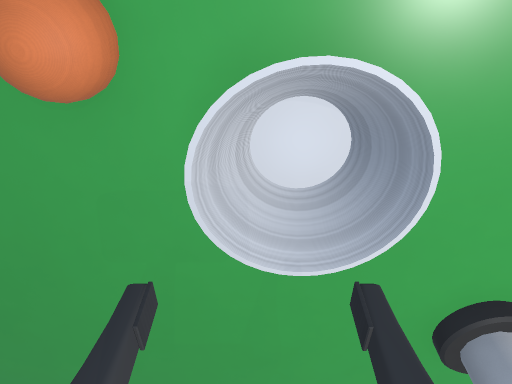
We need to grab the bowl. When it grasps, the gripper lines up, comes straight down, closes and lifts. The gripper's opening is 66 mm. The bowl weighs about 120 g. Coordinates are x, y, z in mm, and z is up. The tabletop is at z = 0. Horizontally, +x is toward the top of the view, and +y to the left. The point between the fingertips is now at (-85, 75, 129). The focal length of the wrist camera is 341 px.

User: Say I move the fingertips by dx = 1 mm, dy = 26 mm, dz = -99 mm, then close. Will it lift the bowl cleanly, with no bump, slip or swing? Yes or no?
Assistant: No
